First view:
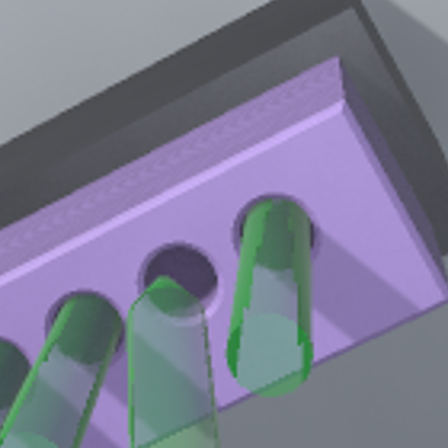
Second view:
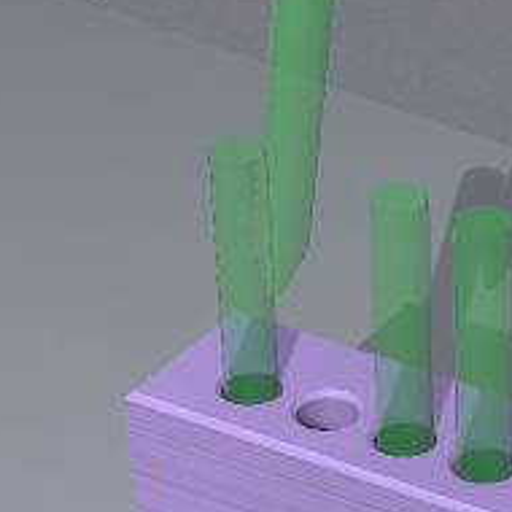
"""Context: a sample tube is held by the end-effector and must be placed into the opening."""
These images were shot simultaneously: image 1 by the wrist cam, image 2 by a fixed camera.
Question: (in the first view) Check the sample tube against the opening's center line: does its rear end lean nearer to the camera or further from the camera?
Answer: Further
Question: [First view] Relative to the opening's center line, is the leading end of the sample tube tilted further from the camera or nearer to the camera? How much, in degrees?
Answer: 10° nearer
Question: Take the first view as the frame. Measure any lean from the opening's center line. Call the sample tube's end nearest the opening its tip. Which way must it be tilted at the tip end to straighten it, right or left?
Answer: right
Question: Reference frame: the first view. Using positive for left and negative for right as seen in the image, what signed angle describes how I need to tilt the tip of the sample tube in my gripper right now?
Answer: -10°
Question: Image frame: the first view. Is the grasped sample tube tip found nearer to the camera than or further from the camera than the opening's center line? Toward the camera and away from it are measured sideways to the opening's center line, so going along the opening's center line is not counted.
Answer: Nearer
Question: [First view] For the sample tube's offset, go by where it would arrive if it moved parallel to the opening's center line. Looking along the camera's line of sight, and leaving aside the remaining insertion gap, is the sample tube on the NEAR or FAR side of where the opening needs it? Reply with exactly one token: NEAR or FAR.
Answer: NEAR
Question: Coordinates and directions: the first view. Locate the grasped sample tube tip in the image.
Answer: (163, 284)
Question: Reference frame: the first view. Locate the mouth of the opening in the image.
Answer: (180, 284)
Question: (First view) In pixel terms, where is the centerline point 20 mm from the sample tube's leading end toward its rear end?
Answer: (169, 363)
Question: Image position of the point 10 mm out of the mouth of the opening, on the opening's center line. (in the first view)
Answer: (175, 304)
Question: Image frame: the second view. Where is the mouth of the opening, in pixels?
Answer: (327, 409)
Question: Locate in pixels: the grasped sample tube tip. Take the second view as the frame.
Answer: (275, 293)
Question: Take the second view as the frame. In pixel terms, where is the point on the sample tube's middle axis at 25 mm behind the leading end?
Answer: (287, 167)
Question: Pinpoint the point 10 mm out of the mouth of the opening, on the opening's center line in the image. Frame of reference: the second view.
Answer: (325, 367)
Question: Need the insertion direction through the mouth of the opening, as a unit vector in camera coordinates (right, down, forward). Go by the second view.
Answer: [-0.02, 0.87, 0.50]
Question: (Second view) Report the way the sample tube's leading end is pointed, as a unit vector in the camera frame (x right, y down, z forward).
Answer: [-0.13, 0.95, 0.29]
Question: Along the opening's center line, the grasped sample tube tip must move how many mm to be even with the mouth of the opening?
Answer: 30.0 mm
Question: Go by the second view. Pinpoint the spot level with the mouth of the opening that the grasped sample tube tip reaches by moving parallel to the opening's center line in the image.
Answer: (282, 424)
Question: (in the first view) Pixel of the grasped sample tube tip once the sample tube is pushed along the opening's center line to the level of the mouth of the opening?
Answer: (181, 227)
